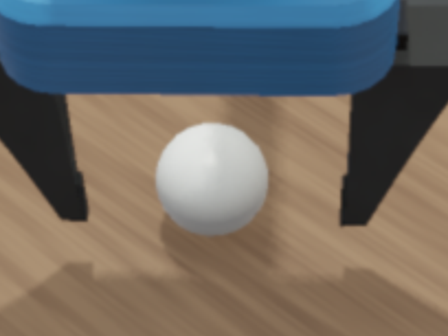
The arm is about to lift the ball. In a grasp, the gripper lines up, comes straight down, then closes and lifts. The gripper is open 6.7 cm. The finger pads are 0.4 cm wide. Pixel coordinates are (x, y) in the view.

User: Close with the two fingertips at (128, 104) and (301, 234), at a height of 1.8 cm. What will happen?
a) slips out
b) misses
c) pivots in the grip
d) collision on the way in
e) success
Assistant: e
